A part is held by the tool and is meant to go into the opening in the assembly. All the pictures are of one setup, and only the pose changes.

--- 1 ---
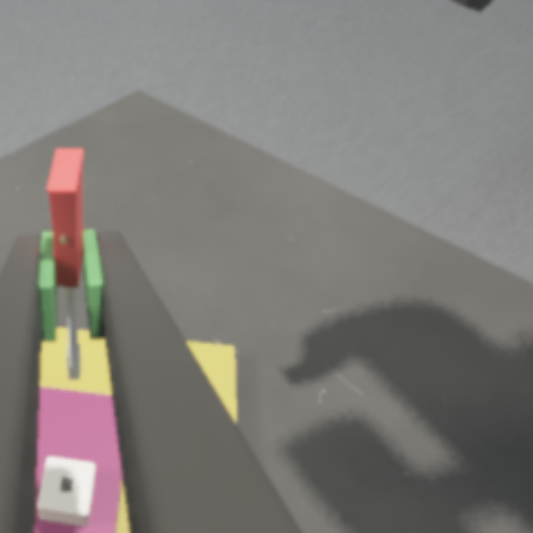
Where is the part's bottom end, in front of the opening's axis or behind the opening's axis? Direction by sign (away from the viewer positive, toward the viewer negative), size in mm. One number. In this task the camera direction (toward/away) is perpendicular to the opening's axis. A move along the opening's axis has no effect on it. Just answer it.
+4
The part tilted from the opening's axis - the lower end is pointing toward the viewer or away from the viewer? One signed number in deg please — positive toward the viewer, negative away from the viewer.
0
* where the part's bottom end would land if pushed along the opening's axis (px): (78, 468)

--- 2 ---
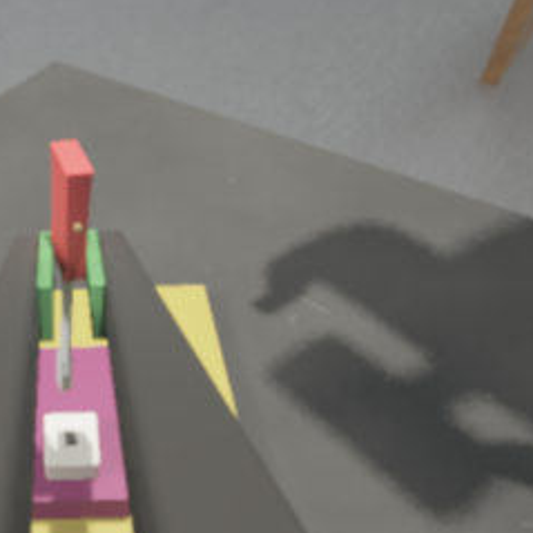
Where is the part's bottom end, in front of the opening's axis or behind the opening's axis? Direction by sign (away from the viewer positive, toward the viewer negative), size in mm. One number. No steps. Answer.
-2
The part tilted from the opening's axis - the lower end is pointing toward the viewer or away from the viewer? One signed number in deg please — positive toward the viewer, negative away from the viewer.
+6
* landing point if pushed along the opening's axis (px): (68, 445)

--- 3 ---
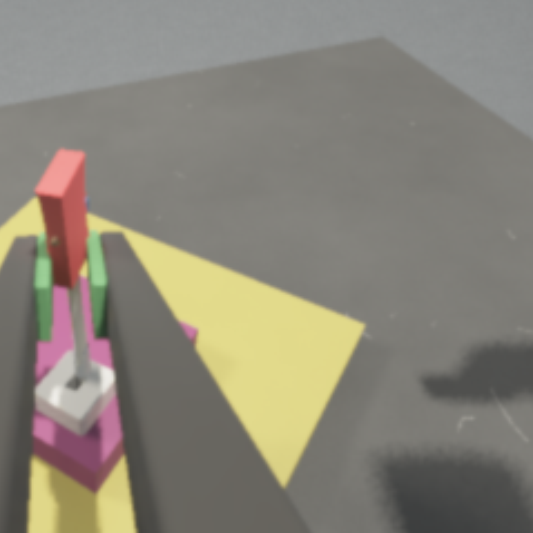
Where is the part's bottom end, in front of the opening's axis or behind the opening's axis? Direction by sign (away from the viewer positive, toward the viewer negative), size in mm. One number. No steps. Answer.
+2
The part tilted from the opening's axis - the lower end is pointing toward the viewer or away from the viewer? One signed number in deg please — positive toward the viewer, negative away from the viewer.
-1
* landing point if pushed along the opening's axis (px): (83, 373)

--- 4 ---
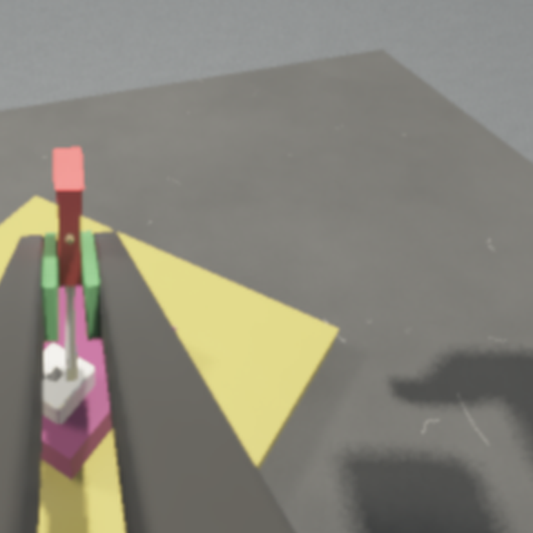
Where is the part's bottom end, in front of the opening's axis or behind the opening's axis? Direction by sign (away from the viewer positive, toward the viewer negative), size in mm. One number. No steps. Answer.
-6
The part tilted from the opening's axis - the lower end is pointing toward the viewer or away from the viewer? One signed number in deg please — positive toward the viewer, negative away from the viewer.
+1
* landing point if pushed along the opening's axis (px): (72, 392)

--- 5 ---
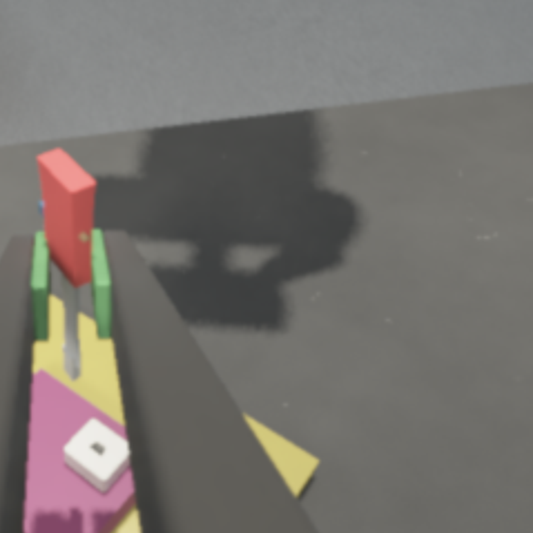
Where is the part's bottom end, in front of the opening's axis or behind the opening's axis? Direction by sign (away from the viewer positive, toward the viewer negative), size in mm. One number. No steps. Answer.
-7
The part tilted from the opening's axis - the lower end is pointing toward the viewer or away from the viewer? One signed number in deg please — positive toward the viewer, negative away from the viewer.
0
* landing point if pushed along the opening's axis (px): (76, 470)

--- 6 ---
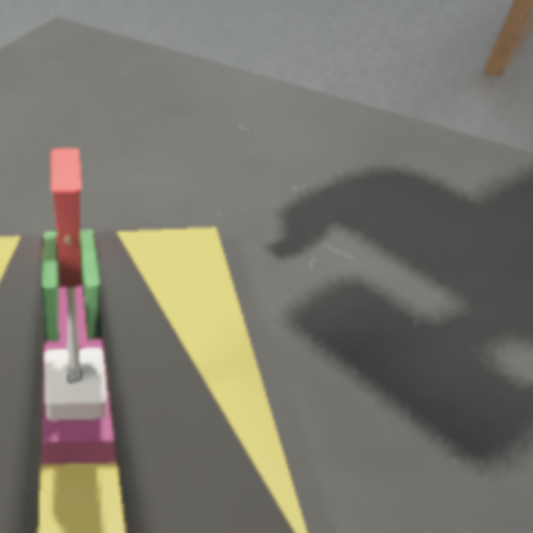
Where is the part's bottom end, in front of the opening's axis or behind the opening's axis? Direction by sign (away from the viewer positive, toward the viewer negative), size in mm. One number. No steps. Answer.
0
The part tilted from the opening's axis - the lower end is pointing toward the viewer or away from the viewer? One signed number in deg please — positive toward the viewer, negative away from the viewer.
0
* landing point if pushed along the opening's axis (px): (74, 374)

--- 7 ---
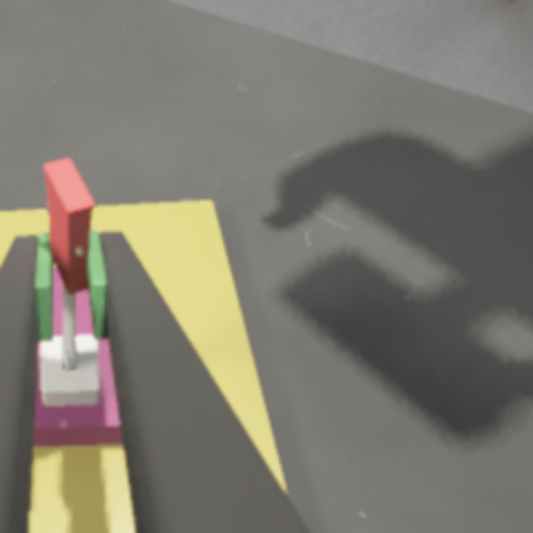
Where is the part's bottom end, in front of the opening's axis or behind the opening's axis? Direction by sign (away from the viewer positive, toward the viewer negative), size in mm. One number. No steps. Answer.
0
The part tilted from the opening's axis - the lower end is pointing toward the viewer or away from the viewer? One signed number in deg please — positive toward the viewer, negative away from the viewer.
-1
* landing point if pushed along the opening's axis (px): (69, 362)

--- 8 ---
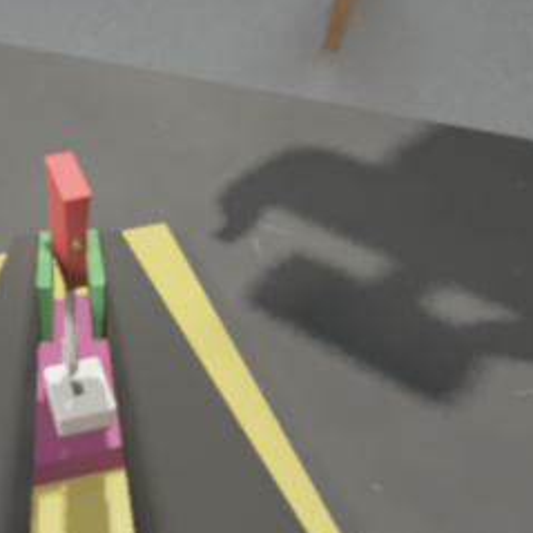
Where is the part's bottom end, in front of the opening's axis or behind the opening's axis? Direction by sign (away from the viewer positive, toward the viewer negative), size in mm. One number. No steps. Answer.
+2
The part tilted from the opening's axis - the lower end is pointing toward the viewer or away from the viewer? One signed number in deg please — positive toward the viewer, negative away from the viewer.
-3
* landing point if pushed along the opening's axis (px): (72, 378)
